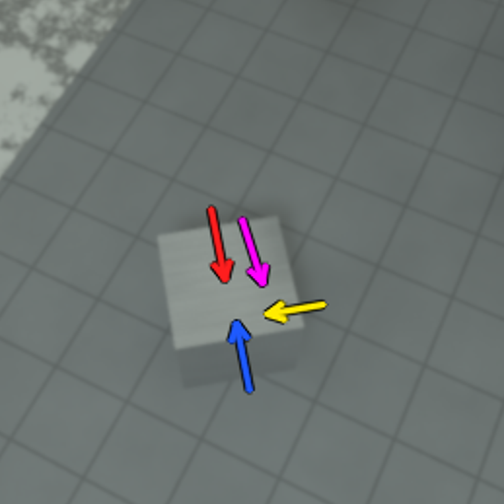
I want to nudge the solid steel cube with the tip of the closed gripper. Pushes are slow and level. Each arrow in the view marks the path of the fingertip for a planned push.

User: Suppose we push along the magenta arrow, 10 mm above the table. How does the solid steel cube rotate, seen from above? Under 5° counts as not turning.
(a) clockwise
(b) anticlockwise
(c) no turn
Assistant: a
